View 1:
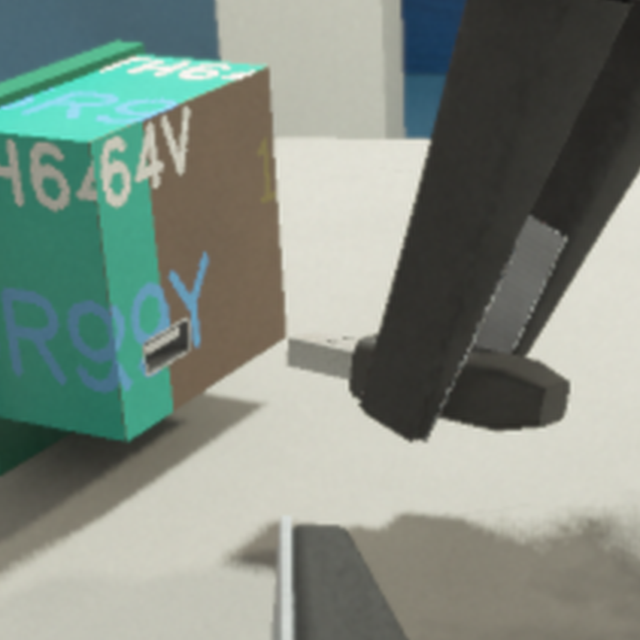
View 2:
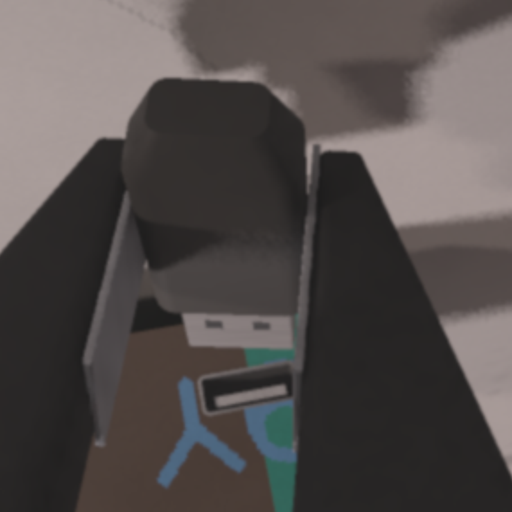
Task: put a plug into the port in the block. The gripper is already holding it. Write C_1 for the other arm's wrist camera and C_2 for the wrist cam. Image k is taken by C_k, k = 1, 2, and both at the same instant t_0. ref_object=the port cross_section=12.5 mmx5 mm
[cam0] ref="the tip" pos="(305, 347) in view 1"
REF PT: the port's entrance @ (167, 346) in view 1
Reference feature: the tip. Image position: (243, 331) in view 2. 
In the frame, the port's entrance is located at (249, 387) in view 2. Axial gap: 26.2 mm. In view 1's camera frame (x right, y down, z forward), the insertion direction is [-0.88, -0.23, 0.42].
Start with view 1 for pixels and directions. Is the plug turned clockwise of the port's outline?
Yes.
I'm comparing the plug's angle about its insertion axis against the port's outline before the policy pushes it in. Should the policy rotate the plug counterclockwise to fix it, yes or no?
Yes.
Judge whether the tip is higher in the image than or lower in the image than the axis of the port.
Higher
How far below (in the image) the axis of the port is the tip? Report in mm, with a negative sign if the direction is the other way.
-3.2
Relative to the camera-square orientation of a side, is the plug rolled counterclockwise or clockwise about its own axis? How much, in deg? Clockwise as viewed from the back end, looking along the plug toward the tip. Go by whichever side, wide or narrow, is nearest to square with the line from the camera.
Counterclockwise, 11.2°
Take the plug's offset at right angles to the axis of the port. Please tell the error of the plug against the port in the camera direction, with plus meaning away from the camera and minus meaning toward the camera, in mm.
-1.5 mm
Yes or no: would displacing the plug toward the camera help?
No
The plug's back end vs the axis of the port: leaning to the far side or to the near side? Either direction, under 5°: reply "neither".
neither
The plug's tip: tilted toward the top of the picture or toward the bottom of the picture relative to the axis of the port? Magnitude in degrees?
Up, 3.2°
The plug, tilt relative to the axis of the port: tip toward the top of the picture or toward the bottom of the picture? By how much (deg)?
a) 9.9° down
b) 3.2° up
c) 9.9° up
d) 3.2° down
b
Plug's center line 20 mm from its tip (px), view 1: (420, 373)
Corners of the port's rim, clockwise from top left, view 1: (143, 344), (187, 319), (190, 348), (147, 374)
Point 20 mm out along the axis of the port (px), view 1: (272, 363)
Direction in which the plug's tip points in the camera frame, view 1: [-0.88, -0.28, 0.38]
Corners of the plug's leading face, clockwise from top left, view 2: (193, 312), (296, 316), (293, 350), (189, 346)
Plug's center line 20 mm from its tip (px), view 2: (229, 240)
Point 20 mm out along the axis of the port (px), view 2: (240, 326)
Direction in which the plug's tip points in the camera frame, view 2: [-0.08, 0.48, 0.87]
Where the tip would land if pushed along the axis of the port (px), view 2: (254, 411)
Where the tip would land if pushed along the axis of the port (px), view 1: (165, 325)
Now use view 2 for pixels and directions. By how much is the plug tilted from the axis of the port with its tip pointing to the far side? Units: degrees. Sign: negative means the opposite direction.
-3.6
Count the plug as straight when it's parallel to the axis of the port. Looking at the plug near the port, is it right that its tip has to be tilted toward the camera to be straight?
No
